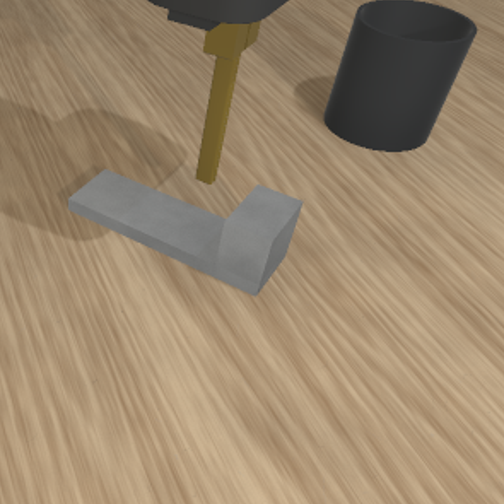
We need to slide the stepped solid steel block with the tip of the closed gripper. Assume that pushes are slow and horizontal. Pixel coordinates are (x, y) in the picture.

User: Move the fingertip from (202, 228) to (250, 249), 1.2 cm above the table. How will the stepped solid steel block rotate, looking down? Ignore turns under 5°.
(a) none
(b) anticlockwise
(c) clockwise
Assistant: a
